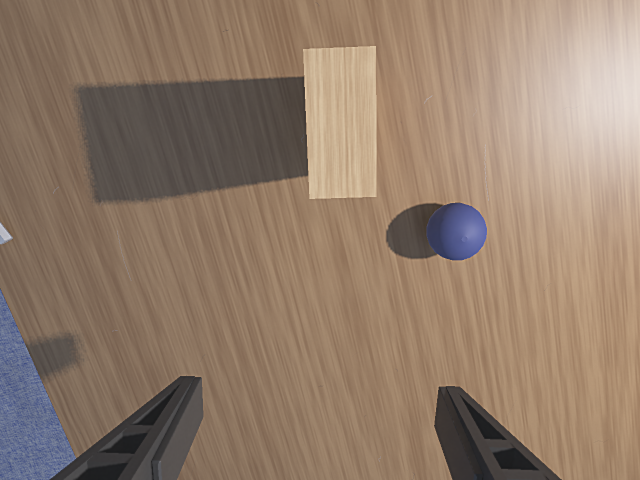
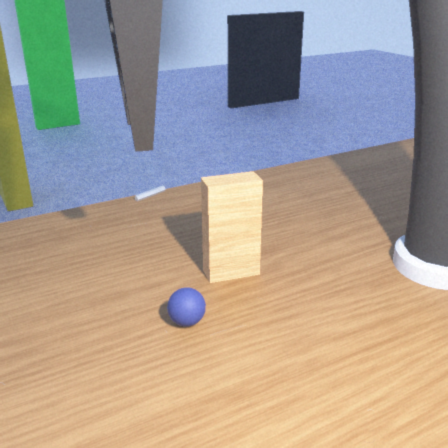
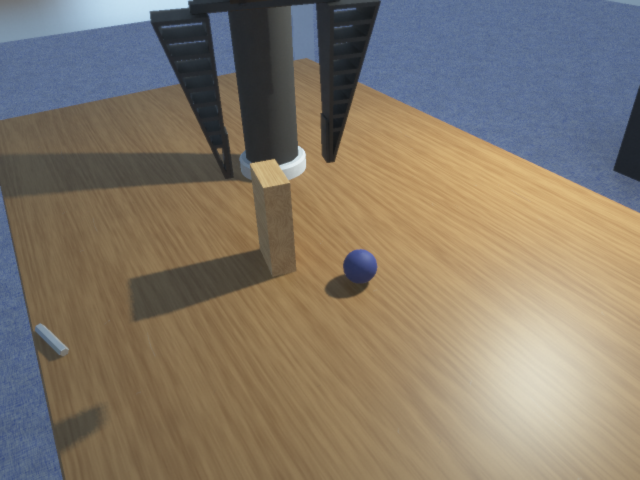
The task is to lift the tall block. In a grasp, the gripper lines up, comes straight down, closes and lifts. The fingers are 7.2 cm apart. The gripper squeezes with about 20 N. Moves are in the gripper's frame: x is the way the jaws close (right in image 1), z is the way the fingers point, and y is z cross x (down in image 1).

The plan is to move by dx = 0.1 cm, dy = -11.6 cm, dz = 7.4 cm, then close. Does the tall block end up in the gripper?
No.
